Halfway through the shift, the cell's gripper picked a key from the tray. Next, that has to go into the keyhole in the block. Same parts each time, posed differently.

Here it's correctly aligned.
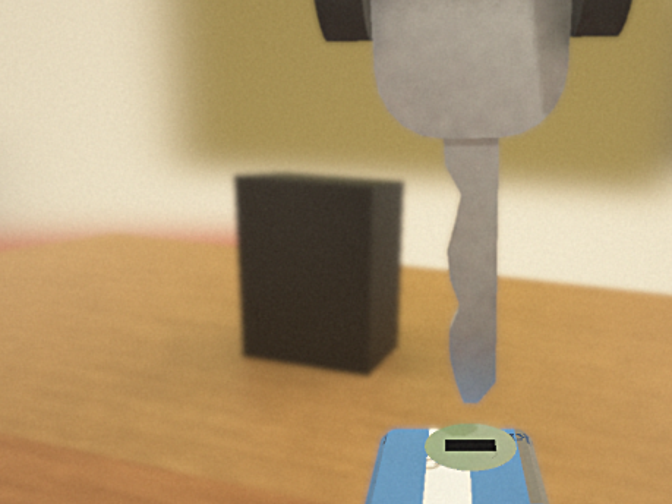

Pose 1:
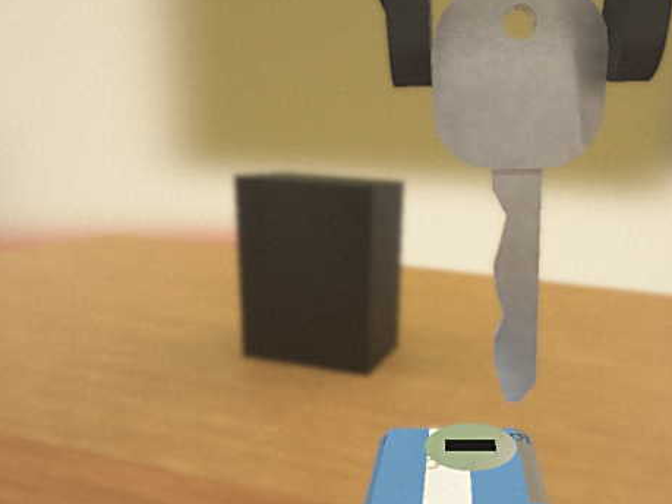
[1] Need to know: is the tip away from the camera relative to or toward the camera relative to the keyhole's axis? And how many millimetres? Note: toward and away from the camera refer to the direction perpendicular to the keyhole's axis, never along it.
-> 8.5 mm away

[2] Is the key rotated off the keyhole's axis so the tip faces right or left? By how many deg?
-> 0.3° right
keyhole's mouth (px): (470, 445)

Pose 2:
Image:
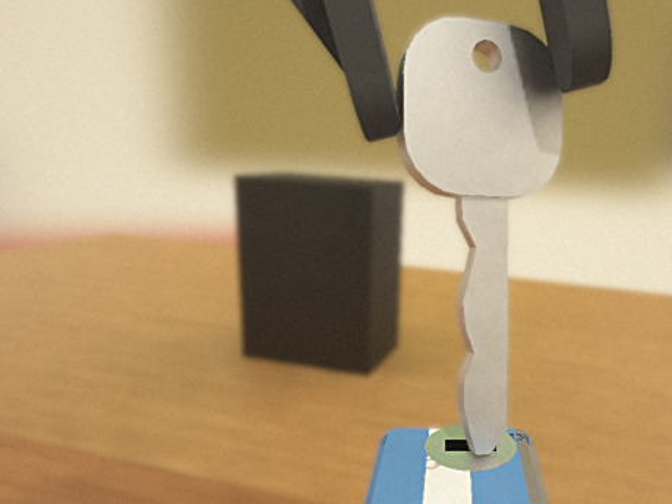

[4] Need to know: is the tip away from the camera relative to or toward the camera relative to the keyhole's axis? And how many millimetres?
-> 2.3 mm toward

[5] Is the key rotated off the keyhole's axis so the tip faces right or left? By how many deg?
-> 0.0°
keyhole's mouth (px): (470, 445)

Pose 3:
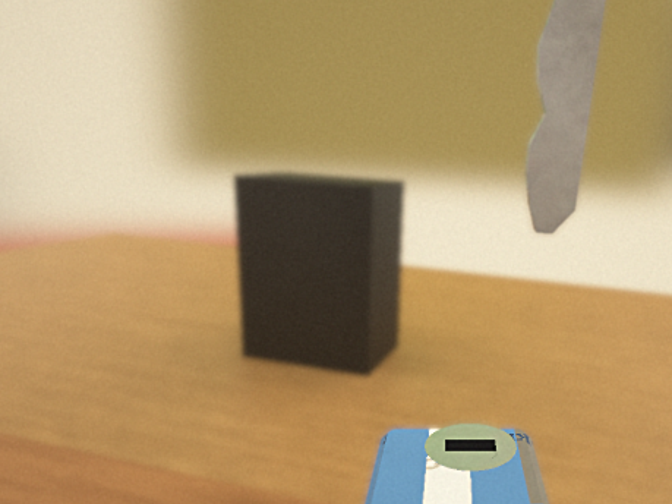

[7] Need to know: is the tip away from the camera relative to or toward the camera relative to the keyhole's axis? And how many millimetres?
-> 0.7 mm toward

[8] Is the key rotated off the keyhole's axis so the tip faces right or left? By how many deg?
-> 4.8° left
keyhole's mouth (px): (470, 445)

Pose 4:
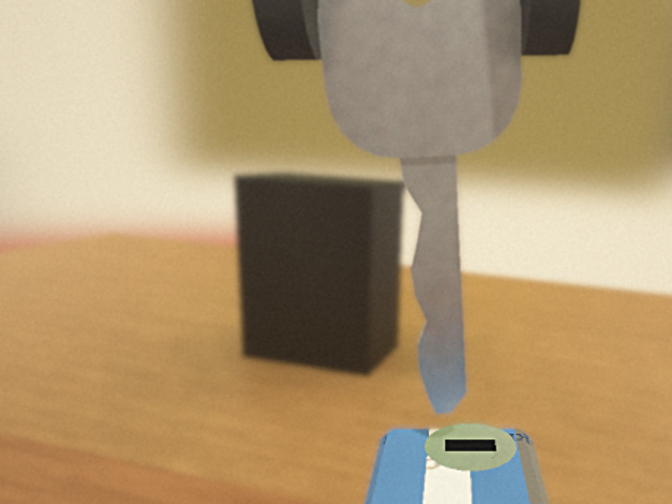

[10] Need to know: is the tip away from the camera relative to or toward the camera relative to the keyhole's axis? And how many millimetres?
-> 0.8 mm away

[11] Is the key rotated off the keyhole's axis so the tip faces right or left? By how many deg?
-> 2.2° right
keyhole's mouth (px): (470, 445)

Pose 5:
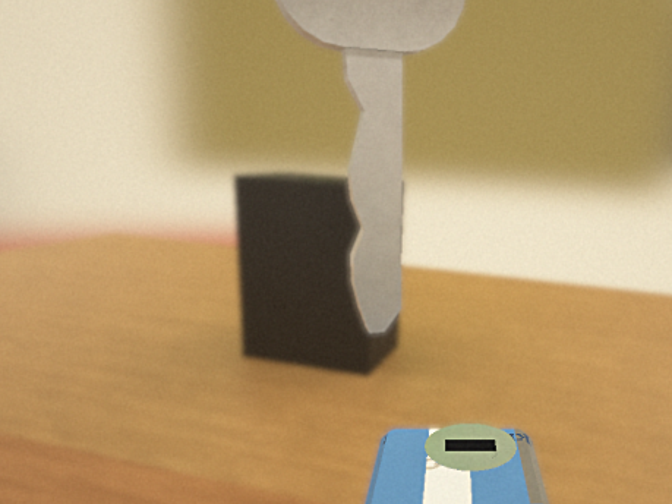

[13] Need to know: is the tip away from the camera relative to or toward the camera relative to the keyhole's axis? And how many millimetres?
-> 1.5 mm away

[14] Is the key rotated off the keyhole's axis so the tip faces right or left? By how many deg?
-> 2.1° left
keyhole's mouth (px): (470, 445)

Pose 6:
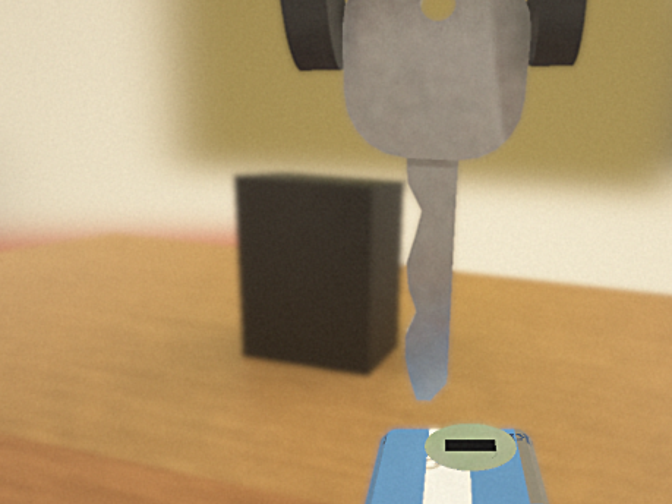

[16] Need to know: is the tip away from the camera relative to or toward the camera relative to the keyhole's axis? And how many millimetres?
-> 5.6 mm away

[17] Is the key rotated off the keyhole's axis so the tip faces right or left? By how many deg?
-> 3.4° left
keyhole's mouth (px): (470, 445)
